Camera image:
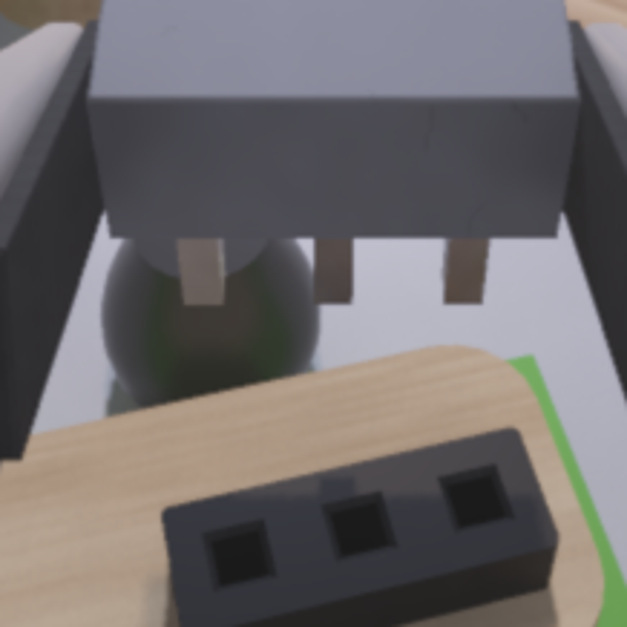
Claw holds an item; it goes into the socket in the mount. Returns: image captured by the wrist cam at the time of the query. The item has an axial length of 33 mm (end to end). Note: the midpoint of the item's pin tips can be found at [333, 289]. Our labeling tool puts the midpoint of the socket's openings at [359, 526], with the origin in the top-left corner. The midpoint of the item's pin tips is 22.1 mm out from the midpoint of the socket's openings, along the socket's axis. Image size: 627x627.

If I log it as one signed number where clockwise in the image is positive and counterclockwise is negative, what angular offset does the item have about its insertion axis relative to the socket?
14°

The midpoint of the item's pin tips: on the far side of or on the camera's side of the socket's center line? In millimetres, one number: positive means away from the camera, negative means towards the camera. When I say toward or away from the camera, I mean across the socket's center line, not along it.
+12.3
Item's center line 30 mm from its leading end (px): [333, 68]
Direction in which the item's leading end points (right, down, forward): [0.00, 0.71, 0.71]
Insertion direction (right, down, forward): [0.00, 0.71, 0.71]
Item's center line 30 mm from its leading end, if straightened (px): [333, 68]
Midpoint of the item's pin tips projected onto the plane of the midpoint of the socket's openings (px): [333, 413]
